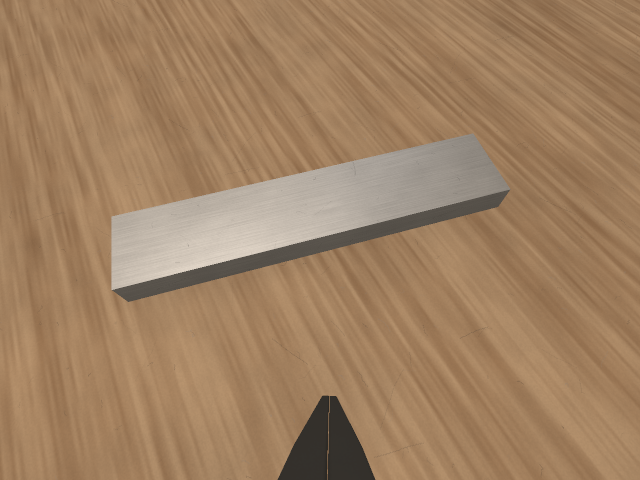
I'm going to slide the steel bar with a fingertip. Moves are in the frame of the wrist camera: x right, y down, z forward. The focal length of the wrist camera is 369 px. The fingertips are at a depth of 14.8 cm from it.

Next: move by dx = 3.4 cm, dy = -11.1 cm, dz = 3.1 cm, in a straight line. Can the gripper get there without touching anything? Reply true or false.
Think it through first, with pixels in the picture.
Path of the gripper's tip: (329, 400) to (398, 143)
Height above the table: 0.9 cm to 3.6 cm
Nothing is in the way.
Answer: true
